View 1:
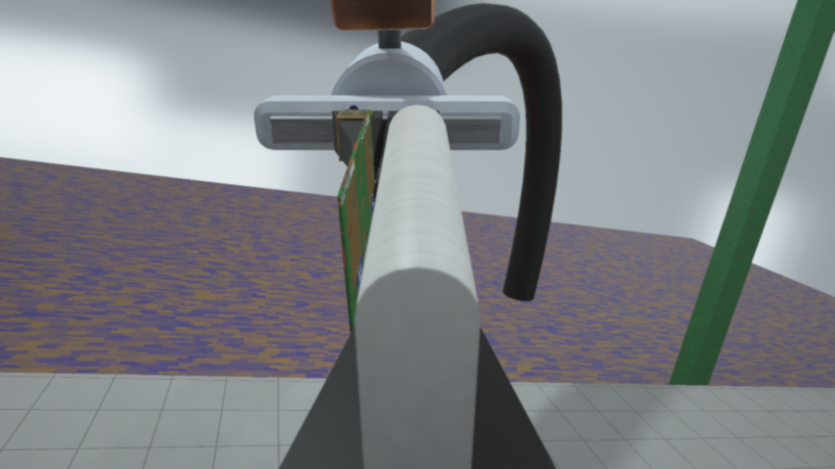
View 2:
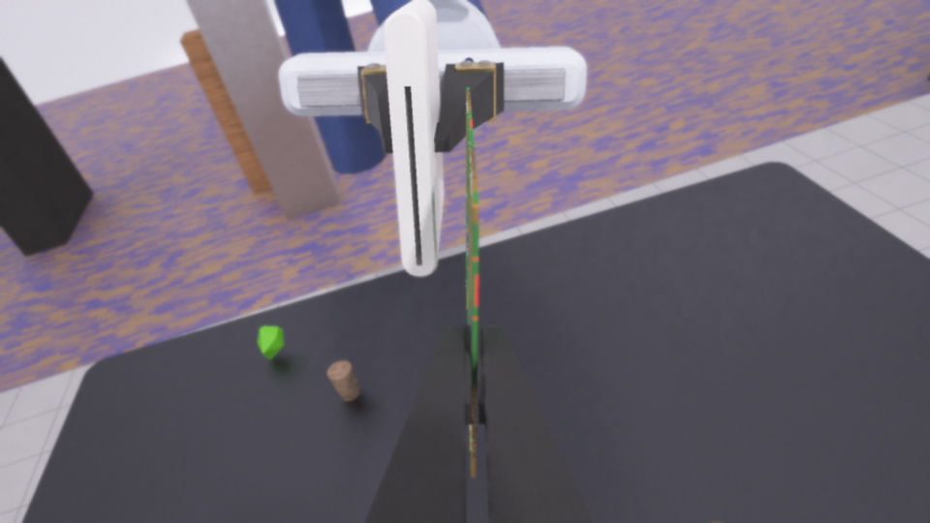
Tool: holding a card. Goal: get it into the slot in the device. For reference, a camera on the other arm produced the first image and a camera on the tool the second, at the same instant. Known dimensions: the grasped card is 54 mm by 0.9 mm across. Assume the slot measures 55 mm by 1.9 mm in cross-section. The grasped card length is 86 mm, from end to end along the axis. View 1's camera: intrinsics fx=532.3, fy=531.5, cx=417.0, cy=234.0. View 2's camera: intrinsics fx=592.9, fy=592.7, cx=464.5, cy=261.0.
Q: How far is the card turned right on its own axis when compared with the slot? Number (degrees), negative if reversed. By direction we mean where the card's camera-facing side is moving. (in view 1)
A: -1.4
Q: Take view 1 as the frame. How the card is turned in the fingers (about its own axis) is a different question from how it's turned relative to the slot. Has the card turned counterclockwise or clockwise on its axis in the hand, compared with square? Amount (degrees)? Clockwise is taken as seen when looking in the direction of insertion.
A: clockwise, 1.4°
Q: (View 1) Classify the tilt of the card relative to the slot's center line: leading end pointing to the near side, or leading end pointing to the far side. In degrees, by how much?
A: near side, 1.1°
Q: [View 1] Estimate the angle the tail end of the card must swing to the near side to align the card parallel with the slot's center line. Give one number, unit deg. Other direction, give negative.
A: 1.1
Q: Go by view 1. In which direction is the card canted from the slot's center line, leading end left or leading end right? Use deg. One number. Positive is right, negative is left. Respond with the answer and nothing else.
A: 0.4
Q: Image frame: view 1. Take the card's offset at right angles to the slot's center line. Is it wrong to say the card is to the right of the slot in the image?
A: Yes
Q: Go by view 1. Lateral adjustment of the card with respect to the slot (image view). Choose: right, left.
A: Right
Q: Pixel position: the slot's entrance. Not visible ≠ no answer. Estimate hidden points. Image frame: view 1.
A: [418, 308]
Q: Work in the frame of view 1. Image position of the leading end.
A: [349, 306]
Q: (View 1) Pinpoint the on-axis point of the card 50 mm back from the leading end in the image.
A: [366, 219]
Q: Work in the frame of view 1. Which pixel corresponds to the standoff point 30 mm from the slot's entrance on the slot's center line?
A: [418, 247]
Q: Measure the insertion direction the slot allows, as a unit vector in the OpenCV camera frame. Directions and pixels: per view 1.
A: [0.00, 0.44, -0.90]
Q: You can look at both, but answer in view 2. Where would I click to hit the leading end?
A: [467, 181]
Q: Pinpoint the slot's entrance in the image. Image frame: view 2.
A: [413, 182]
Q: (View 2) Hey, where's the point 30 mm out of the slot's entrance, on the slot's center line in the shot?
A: [404, 221]
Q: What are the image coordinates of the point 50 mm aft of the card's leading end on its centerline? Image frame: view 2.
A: [470, 259]
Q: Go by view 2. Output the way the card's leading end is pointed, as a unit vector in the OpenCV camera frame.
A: [-0.01, -0.46, 0.89]
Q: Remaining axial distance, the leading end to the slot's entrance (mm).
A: 0.6 mm
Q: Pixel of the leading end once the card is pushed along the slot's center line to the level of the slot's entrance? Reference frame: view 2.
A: [467, 180]
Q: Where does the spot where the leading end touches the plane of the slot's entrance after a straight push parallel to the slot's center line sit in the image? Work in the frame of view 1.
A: [349, 308]
